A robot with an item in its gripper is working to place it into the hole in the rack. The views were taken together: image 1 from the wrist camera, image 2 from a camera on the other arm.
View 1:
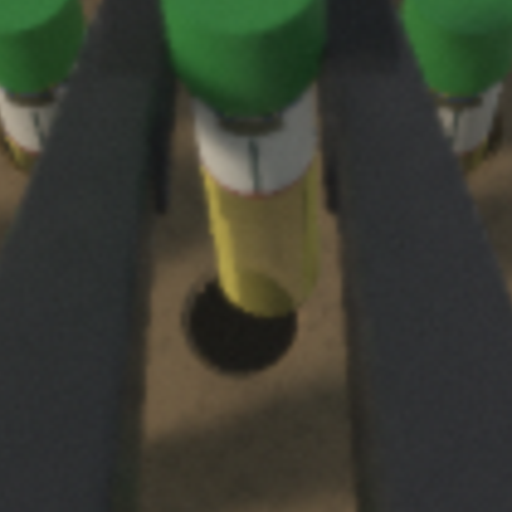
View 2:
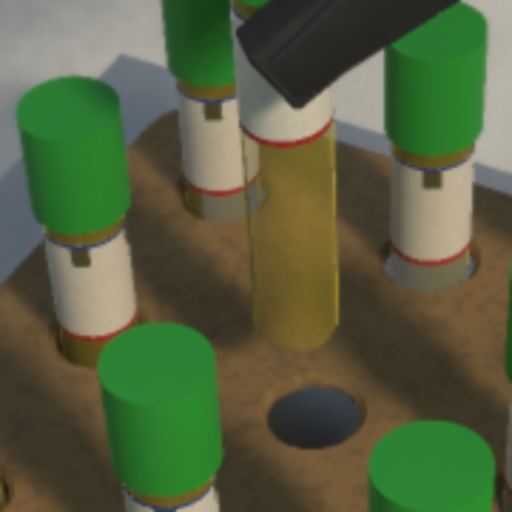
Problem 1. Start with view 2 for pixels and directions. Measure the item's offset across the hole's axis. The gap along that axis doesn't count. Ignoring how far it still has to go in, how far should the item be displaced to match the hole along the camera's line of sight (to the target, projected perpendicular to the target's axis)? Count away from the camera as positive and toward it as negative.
-2.7 mm

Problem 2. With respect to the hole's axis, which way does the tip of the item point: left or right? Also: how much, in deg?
Right, 1 degree

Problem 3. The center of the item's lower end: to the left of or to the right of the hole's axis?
Left

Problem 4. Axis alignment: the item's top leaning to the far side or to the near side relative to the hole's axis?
Near side

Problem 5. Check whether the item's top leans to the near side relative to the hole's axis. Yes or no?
Yes
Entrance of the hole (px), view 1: (243,317)
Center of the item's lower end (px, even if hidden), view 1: (269,270)
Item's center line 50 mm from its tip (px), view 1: (249,58)
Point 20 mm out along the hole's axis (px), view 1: (239,255)
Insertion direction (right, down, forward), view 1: [0.02, 0.54, 0.84]
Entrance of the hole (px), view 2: (313,410)
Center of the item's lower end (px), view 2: (296,324)
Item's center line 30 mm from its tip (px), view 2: (287,136)
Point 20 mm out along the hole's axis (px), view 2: (309,295)
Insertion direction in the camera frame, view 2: [0.08, 0.61, 0.79]
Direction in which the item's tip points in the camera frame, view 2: [0.09, 0.59, 0.80]
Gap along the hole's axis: 12.9 mm
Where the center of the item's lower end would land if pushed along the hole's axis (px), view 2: (299,396)
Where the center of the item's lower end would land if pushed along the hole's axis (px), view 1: (270,309)
